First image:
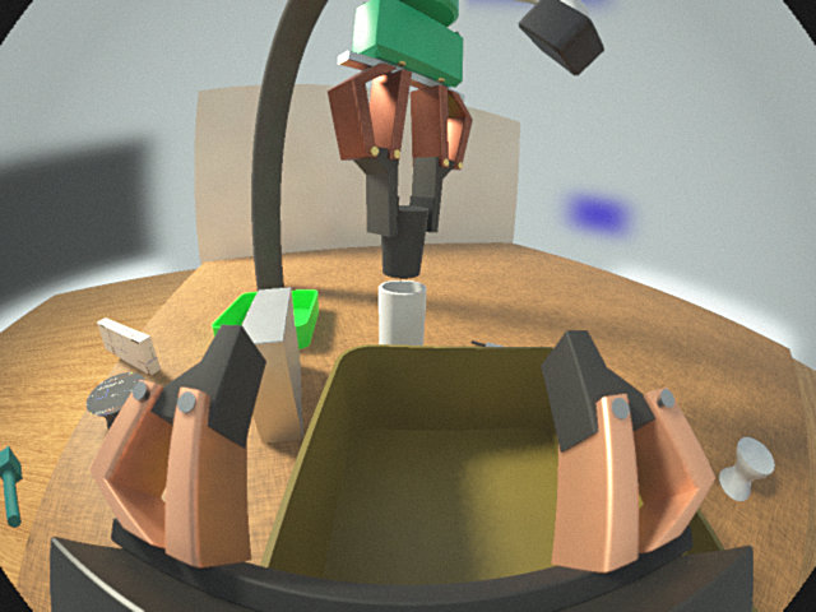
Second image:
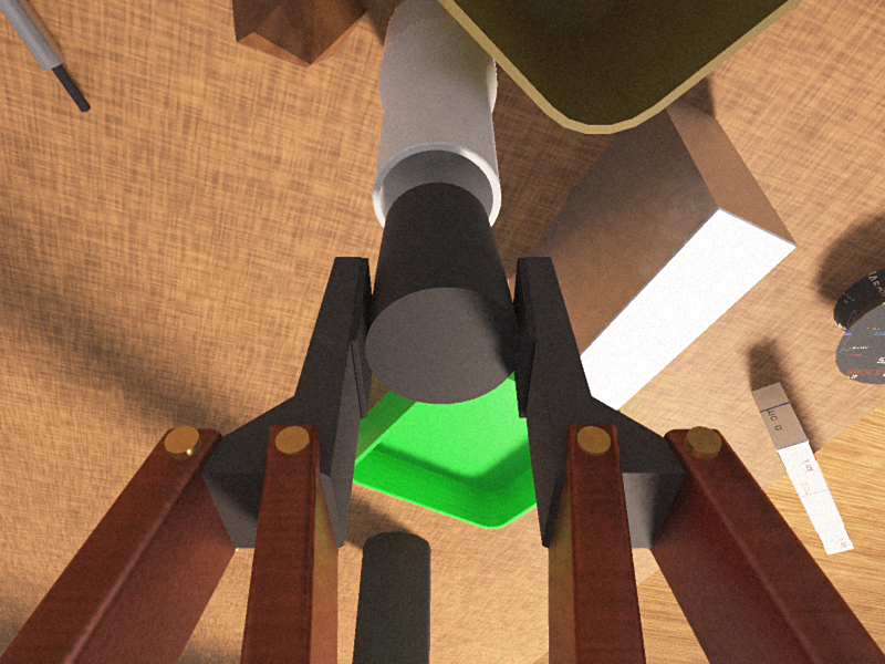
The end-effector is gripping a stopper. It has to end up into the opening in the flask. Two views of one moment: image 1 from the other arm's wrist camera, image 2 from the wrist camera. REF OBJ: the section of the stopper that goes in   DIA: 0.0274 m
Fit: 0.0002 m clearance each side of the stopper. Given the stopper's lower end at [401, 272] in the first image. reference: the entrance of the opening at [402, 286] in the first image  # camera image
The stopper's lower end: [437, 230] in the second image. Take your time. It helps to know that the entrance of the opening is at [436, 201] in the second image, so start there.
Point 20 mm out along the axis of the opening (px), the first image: [403, 256]
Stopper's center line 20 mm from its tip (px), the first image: [402, 242]
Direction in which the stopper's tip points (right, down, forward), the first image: [-0.06, 0.90, 0.43]
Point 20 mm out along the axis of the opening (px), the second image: [435, 252]
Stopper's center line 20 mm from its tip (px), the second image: [439, 280]
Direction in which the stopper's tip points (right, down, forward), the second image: [-0.04, -0.65, 0.76]
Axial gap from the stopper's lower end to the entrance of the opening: 9.4 mm
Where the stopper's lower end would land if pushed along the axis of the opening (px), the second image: [437, 207]
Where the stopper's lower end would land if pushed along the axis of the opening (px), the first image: [400, 286]
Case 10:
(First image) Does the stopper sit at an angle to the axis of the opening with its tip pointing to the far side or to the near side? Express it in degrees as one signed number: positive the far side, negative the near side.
5
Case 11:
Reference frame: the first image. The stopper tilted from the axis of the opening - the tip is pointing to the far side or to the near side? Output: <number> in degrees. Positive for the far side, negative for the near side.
5
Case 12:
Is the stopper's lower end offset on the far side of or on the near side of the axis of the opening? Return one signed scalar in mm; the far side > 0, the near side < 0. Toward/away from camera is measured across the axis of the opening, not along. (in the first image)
1.1
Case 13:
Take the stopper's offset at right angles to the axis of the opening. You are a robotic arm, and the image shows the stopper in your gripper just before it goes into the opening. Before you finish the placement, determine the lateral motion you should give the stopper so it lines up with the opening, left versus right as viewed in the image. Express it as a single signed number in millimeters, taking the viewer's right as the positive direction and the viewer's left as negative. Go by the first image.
+1.3 mm
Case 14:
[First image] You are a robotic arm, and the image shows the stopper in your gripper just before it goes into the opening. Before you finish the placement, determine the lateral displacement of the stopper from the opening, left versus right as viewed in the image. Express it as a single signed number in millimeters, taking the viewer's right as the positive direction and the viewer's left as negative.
-1.3 mm
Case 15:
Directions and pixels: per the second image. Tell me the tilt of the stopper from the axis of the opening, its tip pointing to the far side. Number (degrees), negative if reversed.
5
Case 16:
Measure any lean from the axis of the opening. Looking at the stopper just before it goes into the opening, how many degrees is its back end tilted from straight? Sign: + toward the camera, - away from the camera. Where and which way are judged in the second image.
+5°
